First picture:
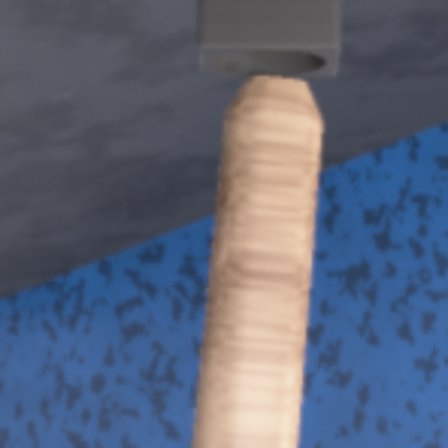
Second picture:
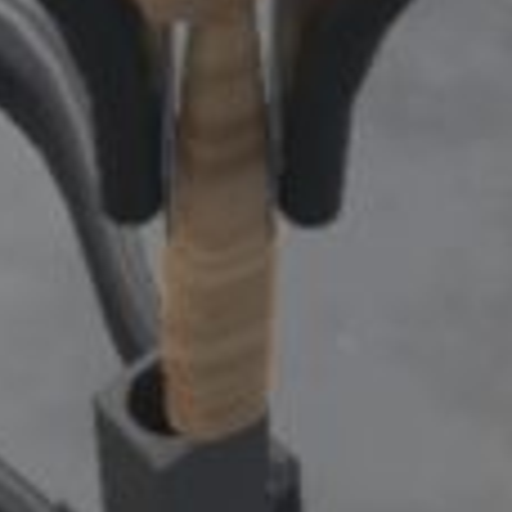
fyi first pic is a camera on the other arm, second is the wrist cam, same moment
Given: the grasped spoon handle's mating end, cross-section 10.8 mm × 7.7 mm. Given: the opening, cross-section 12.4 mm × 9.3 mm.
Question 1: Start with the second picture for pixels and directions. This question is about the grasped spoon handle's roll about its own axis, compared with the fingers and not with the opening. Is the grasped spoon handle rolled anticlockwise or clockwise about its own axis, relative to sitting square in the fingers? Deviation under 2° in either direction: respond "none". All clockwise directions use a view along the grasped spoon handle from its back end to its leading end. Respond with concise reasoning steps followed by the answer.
Across its leading end, its midline runs from (190, 427) to (246, 402)
Square in the fingers, that would run from (187, 414) to (249, 415)
So it's rolled about 26° anticlockwise
Answer: anticlockwise
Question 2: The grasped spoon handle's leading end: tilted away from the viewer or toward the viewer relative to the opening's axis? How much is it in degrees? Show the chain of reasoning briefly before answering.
If it were straight, the grasped spoon handle would be seen about 32° from end-on
It's seen about 24° from end-on
Its back end leans 32 - 24 = 8° toward the viewer, so its leading end points away from the viewer
Answer: away, 8°
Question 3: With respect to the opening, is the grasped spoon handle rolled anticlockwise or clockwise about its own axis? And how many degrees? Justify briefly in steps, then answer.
Across its leading end, its midline runs from (190, 427) to (246, 402)
Matched to the opening, that would run from (194, 433) to (242, 396)
So it's rolled about 14° clockwise
Answer: clockwise, 14°
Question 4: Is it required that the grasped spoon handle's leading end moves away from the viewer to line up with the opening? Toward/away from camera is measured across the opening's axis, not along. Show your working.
The second picture: leading end at (218, 414), opening at (181, 391)
The first picture: leading end at (277, 80), opening at (269, 63)
Let g be the gap along the axis, d the offset away from the second picture's camera, and s the offset to the right in the second picture
s ≈ 3.8 mm
In the second picture it looks -2.6 mm out along the axis: 0.55 g + 0.84 d - 0.01 s = -2.6
In the first picture it looks 1.9 mm out along the axis: 0.96 g - 0.21 d + 0.17 s = 1.9
Solving: g = 0.6 mm, d = -3.4 mm
Answer: yes
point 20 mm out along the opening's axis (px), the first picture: (269, 255)
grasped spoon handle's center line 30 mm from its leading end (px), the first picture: (251, 369)
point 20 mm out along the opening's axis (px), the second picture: (177, 276)
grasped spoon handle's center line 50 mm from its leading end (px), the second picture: (220, 170)
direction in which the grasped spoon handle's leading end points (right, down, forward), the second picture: [-0.01, 0.53, 0.85]
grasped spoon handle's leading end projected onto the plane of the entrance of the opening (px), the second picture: (218, 417)
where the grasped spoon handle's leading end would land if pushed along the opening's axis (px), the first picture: (277, 75)
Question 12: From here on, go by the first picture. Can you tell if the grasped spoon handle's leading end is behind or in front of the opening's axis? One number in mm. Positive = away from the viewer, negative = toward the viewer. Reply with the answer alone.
5.0
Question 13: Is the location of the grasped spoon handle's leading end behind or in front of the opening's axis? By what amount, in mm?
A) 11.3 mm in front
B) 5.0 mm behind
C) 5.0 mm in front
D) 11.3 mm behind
B
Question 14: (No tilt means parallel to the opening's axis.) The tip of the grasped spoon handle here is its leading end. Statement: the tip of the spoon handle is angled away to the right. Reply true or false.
true
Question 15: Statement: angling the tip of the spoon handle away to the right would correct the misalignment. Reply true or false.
false
